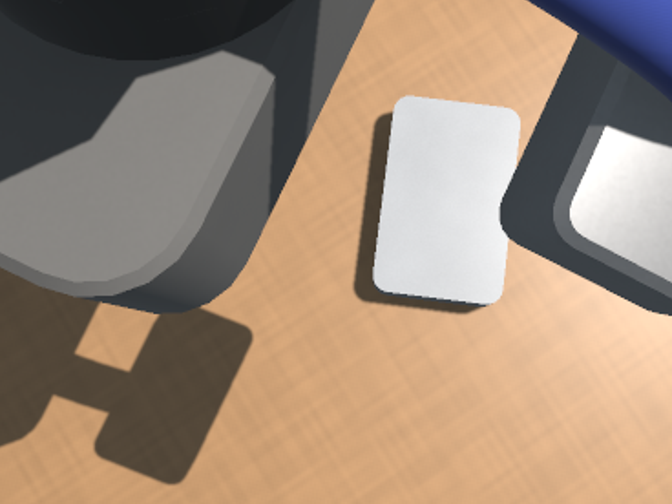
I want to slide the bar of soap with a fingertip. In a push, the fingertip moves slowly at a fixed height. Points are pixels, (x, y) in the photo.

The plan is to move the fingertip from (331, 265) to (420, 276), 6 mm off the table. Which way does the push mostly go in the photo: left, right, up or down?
right

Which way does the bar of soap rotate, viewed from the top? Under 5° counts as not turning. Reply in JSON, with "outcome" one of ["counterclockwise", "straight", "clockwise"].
{"outcome": "counterclockwise"}
